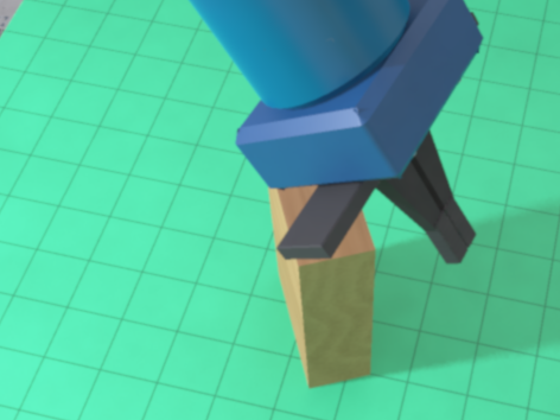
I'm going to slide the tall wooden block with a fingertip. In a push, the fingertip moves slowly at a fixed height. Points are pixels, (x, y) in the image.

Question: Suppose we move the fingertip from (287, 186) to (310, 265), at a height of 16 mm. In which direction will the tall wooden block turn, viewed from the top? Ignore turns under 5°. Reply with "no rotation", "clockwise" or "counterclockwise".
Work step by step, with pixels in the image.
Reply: In the image, it goes mostly down.
The center of mass is at (320, 264). Projected to the push's height, it's at (322, 305).
The push's line passes through the center of mass.
Pushing down, through the center of mass, slides it with almost no turn.
Answer: no rotation
